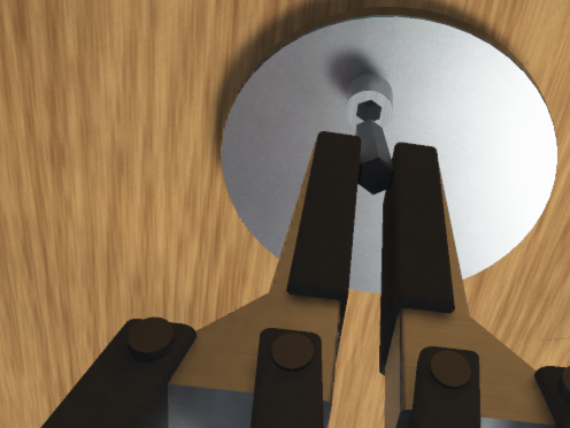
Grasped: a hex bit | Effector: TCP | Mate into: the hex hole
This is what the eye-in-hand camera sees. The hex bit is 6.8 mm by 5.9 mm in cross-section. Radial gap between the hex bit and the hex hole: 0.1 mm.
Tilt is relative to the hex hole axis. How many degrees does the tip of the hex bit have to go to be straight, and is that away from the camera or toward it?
20.4°, toward the camera
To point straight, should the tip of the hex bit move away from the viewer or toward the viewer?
toward
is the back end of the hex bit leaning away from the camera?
no
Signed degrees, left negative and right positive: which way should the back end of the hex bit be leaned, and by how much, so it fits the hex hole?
-2.9°
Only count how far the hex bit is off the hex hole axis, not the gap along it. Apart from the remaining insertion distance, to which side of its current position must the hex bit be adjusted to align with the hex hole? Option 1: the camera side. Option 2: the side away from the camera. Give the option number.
2
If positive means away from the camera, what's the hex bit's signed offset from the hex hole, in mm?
-4.1 mm
